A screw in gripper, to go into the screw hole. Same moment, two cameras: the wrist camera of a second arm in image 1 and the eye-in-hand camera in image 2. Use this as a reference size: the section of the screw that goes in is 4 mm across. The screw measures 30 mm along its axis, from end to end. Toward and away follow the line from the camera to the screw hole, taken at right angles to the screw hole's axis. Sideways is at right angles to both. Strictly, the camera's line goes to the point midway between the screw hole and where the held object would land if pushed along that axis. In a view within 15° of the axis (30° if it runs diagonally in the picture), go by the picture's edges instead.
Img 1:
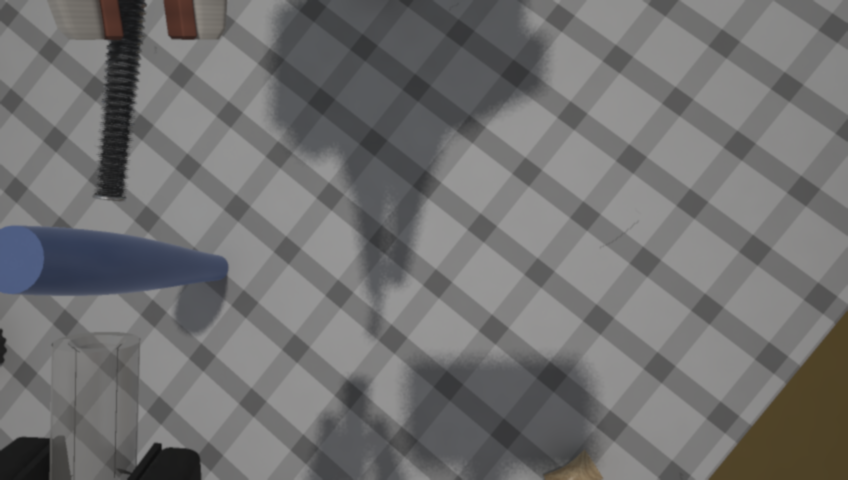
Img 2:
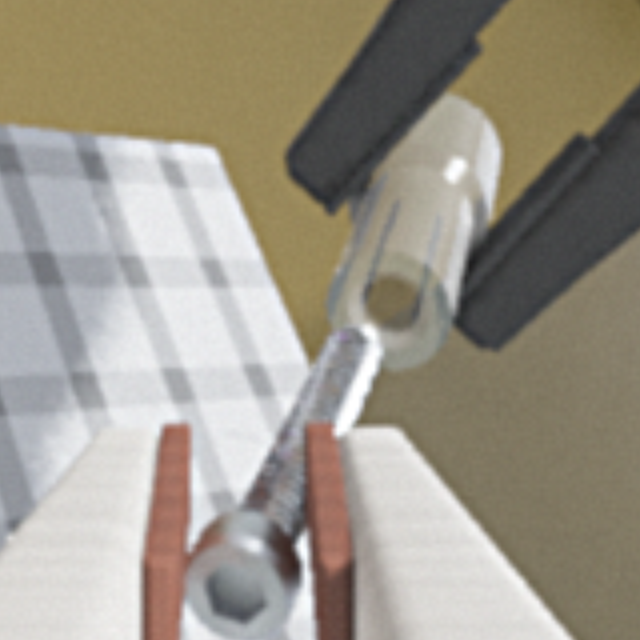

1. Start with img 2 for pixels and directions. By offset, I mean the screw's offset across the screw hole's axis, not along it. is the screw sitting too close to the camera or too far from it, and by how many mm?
too close to the camera, 5.7 mm
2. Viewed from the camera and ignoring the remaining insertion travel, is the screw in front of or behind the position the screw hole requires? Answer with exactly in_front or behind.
in_front
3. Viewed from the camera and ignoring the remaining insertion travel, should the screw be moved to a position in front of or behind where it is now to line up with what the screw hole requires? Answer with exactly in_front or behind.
behind
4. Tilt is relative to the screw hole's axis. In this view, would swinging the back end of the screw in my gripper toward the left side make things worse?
Yes
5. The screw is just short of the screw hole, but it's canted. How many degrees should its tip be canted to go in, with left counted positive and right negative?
+4°
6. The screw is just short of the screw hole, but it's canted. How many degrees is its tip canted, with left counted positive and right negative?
-4°
